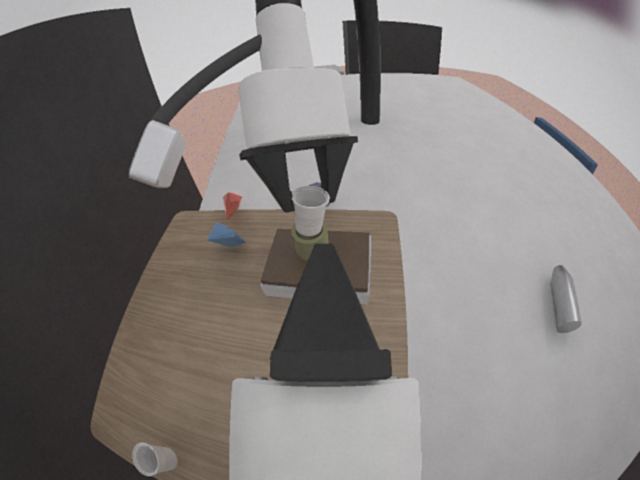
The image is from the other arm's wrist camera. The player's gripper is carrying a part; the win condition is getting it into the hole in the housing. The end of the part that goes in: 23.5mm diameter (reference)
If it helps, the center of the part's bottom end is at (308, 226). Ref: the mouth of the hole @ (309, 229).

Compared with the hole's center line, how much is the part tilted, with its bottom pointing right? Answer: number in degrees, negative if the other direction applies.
-10
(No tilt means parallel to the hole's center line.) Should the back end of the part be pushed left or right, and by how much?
Left, 10°
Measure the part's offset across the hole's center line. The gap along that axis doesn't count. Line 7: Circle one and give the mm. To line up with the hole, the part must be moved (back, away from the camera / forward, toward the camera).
Back, away from the camera, 2.4 mm
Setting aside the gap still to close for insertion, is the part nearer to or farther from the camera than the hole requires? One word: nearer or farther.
nearer
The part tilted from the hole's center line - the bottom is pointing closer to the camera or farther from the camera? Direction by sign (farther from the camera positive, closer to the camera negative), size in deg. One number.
-3
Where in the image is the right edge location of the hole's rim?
(322, 227)
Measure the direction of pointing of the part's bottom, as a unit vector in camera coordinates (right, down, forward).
[-0.08, 0.69, 0.72]
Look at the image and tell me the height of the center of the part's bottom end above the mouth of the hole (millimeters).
6.4 mm
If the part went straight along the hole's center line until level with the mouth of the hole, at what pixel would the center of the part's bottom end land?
(309, 231)
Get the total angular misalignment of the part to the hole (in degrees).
10°
